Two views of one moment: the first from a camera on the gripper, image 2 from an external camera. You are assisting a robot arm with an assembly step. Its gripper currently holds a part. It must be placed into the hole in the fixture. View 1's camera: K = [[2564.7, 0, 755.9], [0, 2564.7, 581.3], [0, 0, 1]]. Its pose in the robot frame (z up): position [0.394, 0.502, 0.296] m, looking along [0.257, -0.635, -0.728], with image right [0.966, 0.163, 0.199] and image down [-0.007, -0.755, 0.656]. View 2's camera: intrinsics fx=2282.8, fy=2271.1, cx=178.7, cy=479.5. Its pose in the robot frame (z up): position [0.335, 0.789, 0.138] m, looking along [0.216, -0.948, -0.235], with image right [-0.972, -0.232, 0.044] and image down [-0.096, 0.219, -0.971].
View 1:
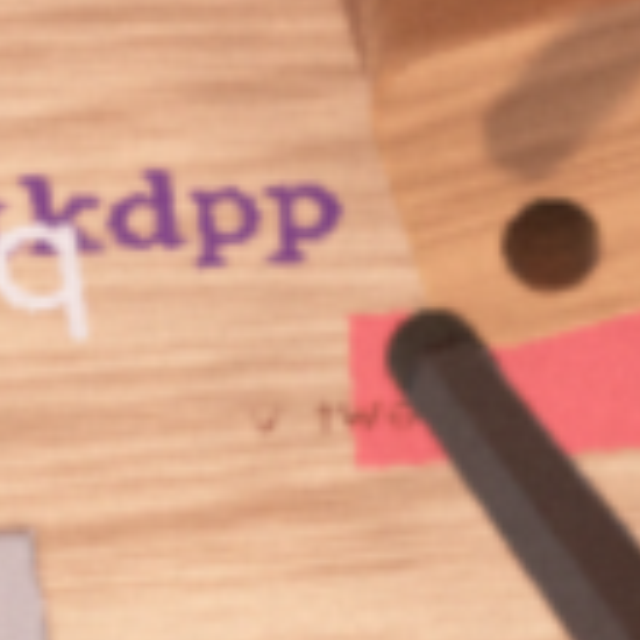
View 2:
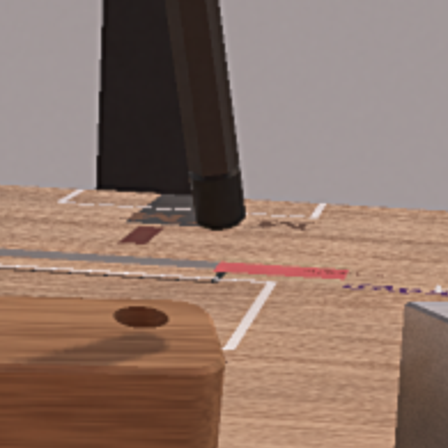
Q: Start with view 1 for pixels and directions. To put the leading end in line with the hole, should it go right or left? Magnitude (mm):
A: Right, 14.6 mm

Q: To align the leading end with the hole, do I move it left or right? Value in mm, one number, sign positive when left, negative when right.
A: -14.6

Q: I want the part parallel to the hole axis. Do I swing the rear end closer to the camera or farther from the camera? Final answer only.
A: Farther

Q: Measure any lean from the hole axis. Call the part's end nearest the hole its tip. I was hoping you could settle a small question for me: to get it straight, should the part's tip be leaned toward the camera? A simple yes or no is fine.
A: Yes

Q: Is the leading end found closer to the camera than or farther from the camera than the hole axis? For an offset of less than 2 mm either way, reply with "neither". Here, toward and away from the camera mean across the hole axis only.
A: neither

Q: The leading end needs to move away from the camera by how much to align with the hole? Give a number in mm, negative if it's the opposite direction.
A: -1.2

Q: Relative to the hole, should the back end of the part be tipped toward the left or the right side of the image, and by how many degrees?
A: Toward the left side, 11.6 degrees

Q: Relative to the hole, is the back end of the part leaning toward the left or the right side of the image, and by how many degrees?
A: Toward the right side, 11.6 degrees
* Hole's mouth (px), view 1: [552, 245]
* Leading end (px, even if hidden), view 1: [430, 351]
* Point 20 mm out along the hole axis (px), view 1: [567, 315]
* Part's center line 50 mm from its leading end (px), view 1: [563, 531]
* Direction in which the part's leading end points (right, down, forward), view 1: [-0.34, -0.39, 0.86]
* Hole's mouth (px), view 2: [141, 317]
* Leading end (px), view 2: [221, 222]
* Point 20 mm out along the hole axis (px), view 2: [147, 224]
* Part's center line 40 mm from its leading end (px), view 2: [195, 29]
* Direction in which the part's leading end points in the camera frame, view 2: [0.13, 0.86, 0.49]
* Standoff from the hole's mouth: 21.3 mm
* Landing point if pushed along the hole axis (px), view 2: [213, 320]
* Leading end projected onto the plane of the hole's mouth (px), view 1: [422, 275]

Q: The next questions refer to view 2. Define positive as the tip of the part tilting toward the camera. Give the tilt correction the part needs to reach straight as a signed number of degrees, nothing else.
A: 3.1

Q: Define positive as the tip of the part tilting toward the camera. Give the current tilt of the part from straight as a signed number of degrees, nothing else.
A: -3.1

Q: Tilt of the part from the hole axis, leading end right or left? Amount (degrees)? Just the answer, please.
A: Right, 11.5°

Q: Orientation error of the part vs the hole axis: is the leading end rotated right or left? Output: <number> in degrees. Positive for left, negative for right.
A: -11.5
